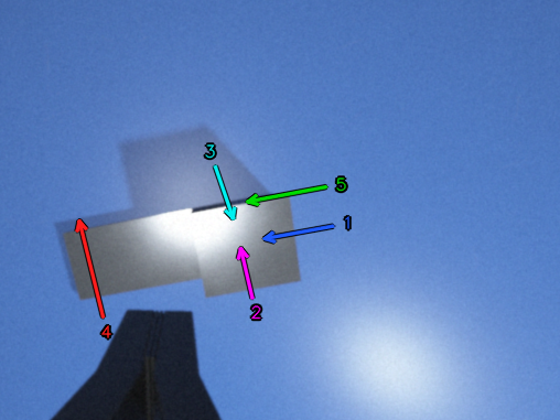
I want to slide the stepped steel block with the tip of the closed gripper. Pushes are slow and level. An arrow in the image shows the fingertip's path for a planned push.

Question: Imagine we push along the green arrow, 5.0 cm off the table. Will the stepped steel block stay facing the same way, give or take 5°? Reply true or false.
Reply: false
